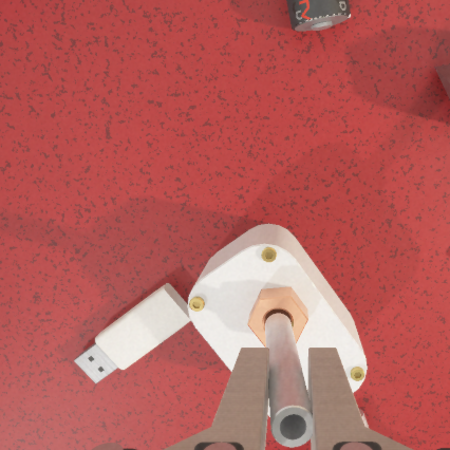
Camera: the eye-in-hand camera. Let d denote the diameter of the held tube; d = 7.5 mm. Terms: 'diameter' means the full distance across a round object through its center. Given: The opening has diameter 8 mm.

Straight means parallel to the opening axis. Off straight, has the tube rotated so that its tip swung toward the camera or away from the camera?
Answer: Away from the camera

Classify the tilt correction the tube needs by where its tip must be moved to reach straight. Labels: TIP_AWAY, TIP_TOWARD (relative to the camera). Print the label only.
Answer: TIP_TOWARD

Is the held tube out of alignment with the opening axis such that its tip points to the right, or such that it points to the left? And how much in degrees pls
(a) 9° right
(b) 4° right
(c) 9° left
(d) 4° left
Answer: d

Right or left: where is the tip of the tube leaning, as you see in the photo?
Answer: left
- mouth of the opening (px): (277, 322)
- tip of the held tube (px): (278, 326)
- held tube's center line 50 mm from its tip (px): (290, 408)
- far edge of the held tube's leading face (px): (277, 338)
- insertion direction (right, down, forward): [-0.02, -0.24, 0.97]
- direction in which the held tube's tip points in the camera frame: [-0.08, -0.13, 0.99]
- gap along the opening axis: 0.0021 m
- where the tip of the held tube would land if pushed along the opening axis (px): (278, 323)
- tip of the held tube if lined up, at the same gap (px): (277, 325)
